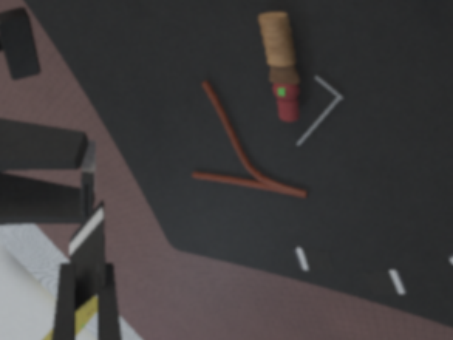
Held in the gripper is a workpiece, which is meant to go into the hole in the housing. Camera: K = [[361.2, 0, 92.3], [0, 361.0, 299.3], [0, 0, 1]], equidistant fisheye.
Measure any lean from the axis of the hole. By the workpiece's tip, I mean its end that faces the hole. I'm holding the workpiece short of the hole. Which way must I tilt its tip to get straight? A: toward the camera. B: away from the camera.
A

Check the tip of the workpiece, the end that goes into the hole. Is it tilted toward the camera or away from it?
Away from it

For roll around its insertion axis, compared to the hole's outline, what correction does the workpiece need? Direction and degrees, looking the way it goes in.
Counterclockwise 29°

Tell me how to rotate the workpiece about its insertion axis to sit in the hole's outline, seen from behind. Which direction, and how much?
Counterclockwise, 29 degrees

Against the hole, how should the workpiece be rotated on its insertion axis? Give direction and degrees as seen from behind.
Anticlockwise 29°

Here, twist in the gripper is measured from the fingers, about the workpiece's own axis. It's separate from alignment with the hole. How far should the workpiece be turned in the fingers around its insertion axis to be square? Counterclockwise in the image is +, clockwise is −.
29°

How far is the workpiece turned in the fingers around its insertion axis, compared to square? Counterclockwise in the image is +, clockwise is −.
-29°

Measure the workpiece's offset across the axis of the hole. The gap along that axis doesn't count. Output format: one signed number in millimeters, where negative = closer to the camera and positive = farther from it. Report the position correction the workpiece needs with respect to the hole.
-6.3

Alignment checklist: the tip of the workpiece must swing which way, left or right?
right

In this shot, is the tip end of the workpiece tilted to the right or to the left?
It's tilted to the left.
